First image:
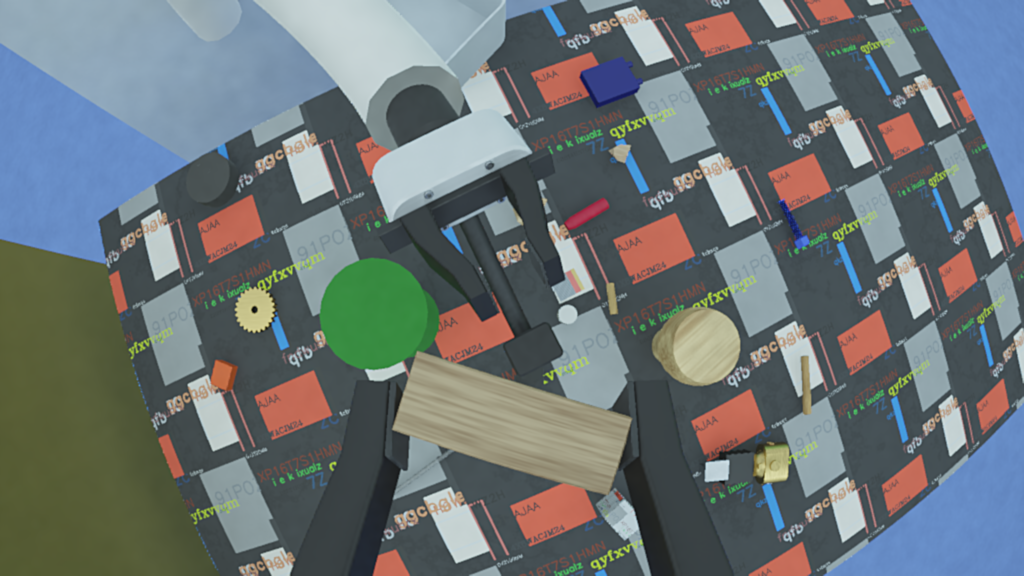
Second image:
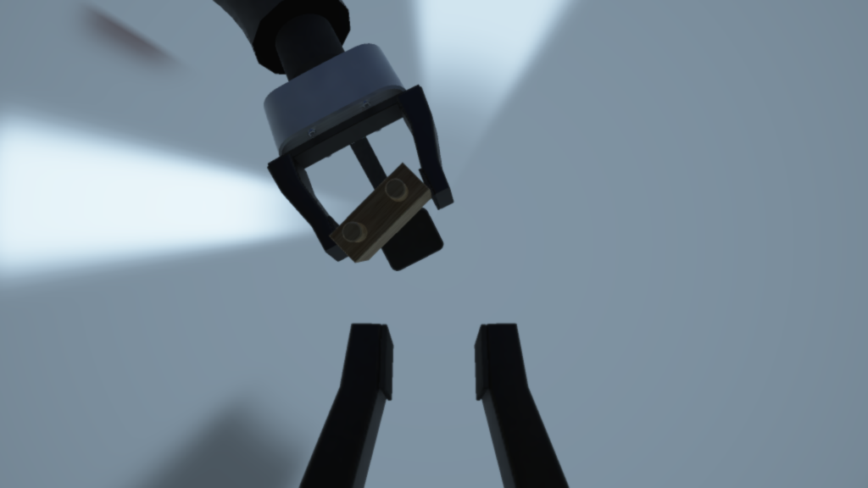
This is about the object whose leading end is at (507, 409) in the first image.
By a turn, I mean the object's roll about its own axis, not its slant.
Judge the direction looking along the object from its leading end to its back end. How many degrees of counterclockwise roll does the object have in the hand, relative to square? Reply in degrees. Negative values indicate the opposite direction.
17
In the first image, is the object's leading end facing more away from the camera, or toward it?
Away
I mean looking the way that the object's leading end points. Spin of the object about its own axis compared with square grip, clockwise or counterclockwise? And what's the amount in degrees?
17° clockwise
